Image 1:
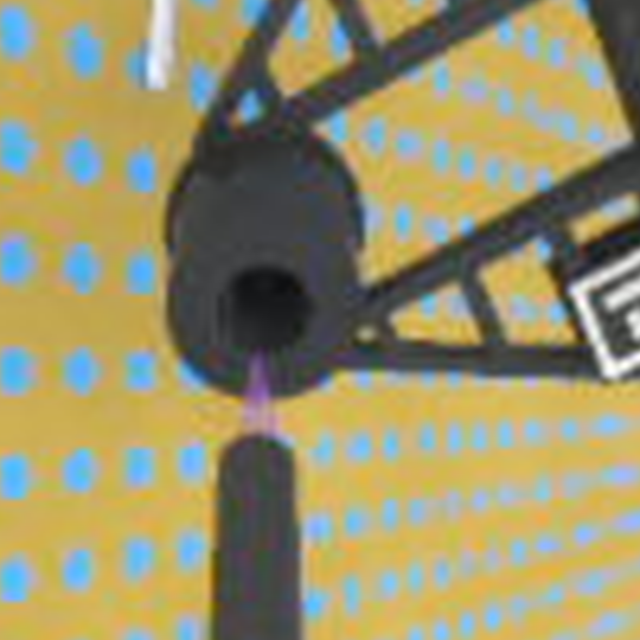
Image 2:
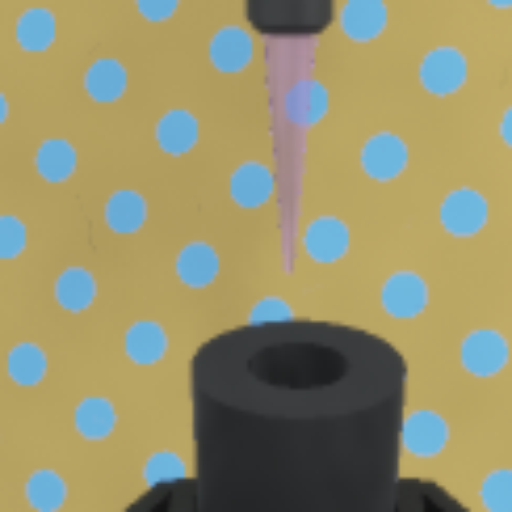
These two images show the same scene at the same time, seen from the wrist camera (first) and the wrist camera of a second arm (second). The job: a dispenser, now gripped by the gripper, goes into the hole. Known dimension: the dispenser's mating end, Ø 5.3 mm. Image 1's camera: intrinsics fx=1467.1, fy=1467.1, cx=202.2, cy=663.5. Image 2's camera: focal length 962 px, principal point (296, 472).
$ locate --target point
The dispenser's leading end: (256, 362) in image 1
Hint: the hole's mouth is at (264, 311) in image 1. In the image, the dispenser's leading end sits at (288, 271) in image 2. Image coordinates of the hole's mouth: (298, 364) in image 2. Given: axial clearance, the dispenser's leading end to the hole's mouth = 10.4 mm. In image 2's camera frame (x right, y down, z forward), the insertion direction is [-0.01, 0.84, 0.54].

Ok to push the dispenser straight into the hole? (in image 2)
Yes. It's lined up and straight, so slide it straight in.

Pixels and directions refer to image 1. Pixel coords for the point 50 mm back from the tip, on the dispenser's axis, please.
(256, 607)

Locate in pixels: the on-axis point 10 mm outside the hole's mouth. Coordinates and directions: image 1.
(264, 346)

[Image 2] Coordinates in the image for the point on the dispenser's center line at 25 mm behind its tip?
(289, 18)

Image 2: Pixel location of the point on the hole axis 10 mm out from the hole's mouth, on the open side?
(299, 280)

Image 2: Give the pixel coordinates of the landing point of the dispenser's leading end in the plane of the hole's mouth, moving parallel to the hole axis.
(288, 357)

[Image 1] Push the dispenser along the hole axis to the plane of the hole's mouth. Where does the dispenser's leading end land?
(257, 325)

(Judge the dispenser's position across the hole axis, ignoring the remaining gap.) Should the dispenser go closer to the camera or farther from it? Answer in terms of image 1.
Closer

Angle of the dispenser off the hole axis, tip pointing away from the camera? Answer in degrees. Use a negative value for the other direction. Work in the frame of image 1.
-0.2
